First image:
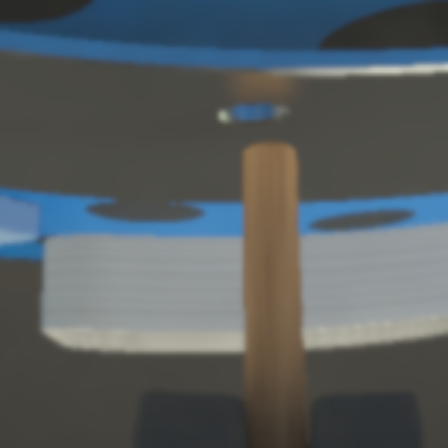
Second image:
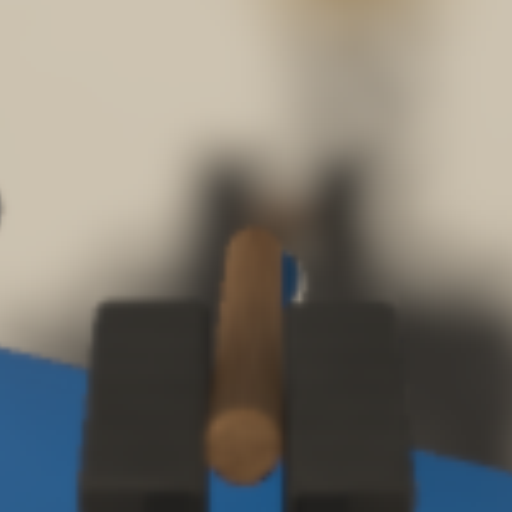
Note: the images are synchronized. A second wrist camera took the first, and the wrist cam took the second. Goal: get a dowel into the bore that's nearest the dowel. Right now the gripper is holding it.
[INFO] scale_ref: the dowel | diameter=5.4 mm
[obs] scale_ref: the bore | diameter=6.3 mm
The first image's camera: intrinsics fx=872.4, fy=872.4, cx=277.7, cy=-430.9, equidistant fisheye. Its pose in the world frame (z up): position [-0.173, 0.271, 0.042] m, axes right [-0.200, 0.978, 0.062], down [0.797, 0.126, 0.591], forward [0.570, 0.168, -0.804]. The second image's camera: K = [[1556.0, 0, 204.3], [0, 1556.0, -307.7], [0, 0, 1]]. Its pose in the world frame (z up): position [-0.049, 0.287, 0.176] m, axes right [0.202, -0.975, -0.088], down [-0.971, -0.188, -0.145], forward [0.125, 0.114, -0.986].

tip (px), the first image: (269, 149)
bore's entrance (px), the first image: (254, 114)
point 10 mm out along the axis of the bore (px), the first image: (260, 206)
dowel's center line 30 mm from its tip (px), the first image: (276, 427)
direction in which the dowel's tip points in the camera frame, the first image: [-0.02, -0.52, 0.86]
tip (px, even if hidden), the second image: (254, 253)
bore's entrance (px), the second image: (269, 281)
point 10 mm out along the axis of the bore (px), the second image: (264, 305)
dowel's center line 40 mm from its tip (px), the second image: (244, 421)
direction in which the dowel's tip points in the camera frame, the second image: [0.05, 0.05, 1.00]
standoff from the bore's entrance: 3.0 mm
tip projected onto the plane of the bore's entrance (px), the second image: (256, 247)
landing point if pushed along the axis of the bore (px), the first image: (267, 123)

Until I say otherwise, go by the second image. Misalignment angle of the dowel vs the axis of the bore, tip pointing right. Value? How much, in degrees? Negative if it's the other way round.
-2

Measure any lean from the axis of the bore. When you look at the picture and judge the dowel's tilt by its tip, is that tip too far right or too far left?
The tip is too far left.

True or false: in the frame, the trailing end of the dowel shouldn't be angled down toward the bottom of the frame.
True

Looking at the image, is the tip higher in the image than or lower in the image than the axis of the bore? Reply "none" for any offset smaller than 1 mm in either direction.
higher

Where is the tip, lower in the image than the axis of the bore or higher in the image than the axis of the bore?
higher

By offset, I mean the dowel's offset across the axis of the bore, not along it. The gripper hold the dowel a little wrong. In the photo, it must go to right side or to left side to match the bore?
Right side

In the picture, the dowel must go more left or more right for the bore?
More right
